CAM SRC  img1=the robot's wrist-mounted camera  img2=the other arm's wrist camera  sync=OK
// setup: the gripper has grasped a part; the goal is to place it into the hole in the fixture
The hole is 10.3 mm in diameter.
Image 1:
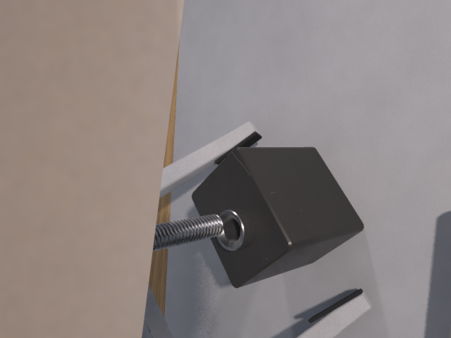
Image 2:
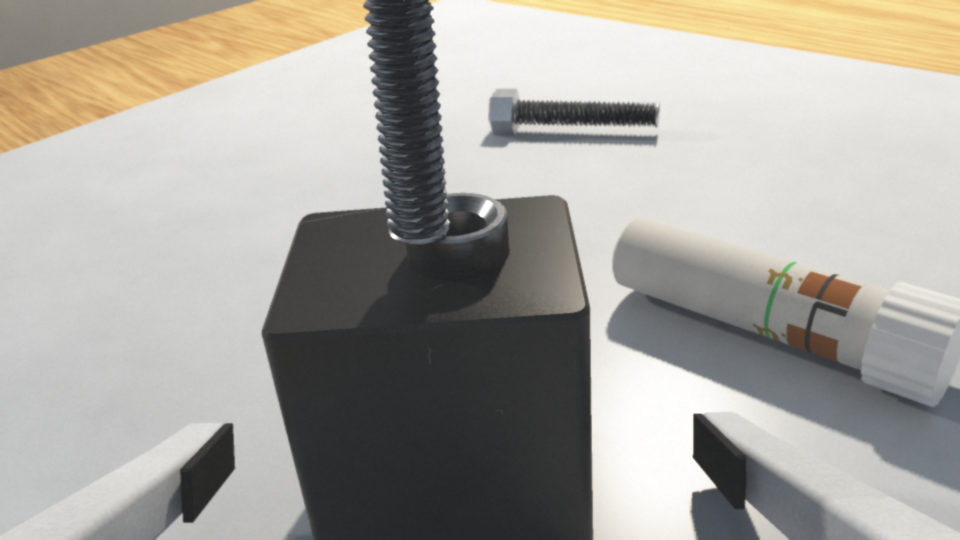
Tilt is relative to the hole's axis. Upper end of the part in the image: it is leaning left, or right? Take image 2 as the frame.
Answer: right
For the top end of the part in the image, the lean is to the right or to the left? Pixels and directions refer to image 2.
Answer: right
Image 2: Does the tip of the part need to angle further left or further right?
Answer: Further right
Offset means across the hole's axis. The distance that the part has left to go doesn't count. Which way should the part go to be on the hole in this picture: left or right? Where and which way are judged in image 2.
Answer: right
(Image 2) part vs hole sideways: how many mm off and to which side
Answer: 6.0 mm, left
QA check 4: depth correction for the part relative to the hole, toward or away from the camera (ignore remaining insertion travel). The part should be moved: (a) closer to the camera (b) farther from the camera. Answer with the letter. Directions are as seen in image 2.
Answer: b
